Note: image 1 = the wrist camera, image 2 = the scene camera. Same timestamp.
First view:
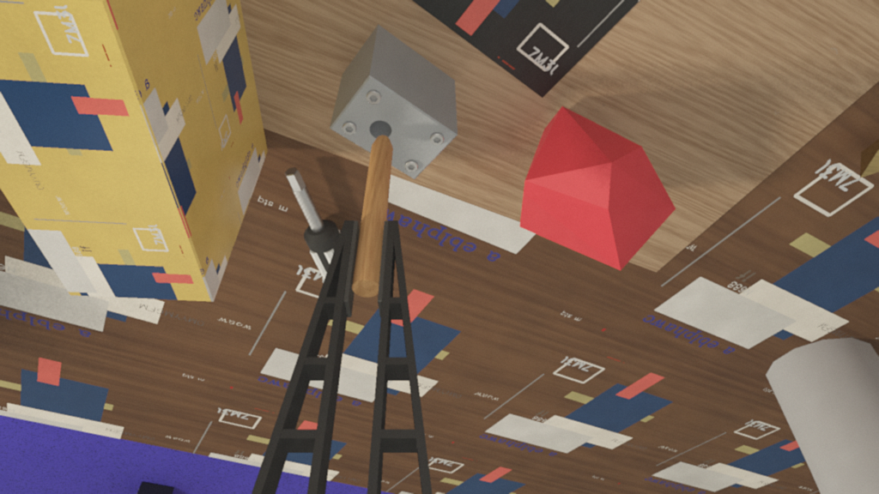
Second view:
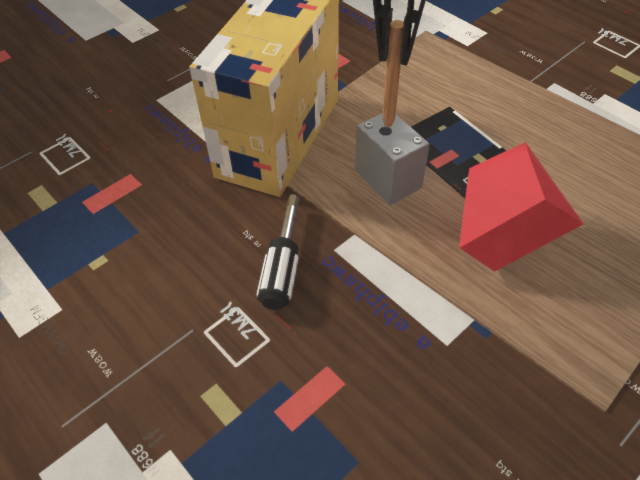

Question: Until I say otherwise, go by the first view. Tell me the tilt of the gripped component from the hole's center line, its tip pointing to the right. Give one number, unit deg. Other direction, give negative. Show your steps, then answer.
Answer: Tip at (383, 141)
50 mm back along its center line: (371, 238)
If it were straight, that would be at (371, 238)
The difference has a component of 0.0 px to the right
At about 3.36 px/mm, that's 0.0 / 3.36 = 0.0 mm
Its back end leans asin(0.0 / 50) = 0° that way
Final answer: 0
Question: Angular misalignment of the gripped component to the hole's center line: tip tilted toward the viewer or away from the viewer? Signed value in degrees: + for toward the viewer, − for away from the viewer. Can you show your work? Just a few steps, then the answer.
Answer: Tip at (383, 141)
50 mm back along its center line: (371, 238)
If it were straight, that would be at (371, 238)
The difference has a component of 0.0 px away from the viewer
At about 2.34 px/mm, that's 0.0 / 2.34 = 0.0 mm
Its back end leans asin(0.0 / 50) = 0° that way
Final answer: 0
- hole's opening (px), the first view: (380, 130)
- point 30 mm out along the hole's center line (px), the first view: (374, 181)
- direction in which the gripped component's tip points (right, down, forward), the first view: [0.00, -0.72, 0.69]
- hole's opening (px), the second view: (385, 131)
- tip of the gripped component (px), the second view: (388, 124)
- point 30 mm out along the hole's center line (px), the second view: (389, 92)
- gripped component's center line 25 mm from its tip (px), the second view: (391, 91)
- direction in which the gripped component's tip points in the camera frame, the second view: [0.02, 0.61, 0.79]
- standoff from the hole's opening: 6.3 mm
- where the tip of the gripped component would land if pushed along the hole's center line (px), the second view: (387, 132)
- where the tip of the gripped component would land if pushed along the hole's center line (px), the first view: (384, 131)
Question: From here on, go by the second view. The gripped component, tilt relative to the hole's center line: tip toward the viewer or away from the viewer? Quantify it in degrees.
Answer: 0 degrees
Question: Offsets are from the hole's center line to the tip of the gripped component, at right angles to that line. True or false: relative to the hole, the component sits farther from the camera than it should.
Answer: False
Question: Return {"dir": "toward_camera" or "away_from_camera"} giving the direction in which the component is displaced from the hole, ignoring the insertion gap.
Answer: {"dir": "toward_camera"}
